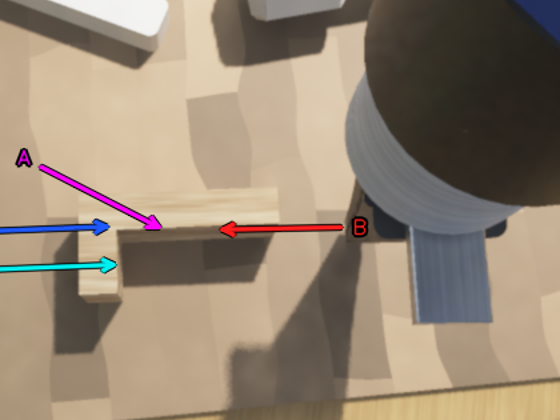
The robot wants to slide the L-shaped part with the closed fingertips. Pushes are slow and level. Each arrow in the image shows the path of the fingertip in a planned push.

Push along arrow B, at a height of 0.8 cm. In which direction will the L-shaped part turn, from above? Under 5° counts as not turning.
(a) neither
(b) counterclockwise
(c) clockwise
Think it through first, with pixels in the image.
The push goes from (341, 227) to (222, 229).
In the image, it goes mostly left.
The center of mass is at (160, 228).
The push's line passes through the center of mass.
Pushing left, through the center of mass, slides it with almost no turn.
Answer: a
